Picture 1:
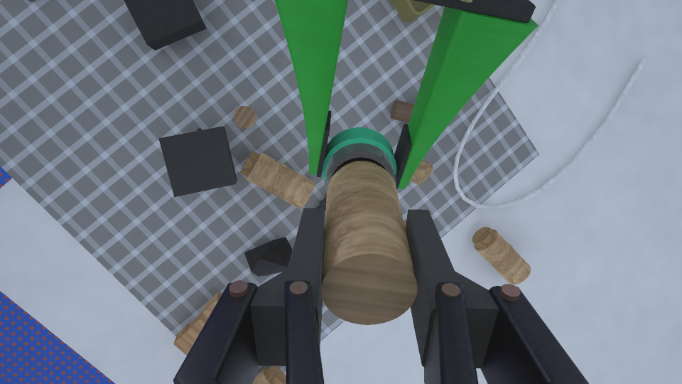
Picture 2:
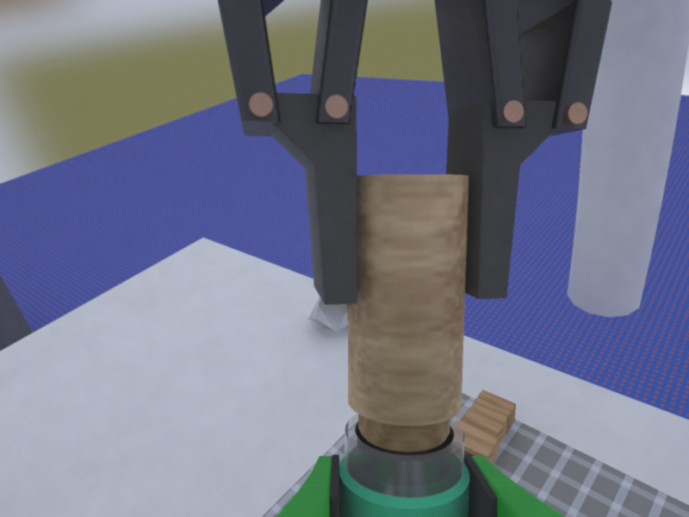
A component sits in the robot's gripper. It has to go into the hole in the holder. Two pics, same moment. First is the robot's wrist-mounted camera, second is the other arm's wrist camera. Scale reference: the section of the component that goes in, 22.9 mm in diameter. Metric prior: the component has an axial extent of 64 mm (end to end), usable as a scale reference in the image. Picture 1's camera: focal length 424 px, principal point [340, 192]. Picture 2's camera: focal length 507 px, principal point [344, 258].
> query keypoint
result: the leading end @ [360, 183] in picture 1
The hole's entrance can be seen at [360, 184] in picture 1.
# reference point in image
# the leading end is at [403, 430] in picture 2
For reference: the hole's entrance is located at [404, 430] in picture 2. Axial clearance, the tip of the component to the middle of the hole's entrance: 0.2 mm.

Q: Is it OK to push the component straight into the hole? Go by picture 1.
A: Yes. It's lined up and straight, so slide it straight in.
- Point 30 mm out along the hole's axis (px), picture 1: [363, 225]
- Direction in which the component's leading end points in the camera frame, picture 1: [0.00, -0.52, 0.86]
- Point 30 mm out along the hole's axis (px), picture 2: [405, 314]
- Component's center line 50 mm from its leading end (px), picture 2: [406, 233]
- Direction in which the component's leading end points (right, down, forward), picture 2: [0.00, 0.99, 0.13]
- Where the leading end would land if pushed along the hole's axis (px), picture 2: [403, 430]
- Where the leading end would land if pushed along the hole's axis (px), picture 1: [360, 183]
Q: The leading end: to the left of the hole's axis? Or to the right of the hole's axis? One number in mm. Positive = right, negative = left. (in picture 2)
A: -0.1
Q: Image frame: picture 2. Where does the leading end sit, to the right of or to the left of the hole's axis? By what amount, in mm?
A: Left, 0.1 mm
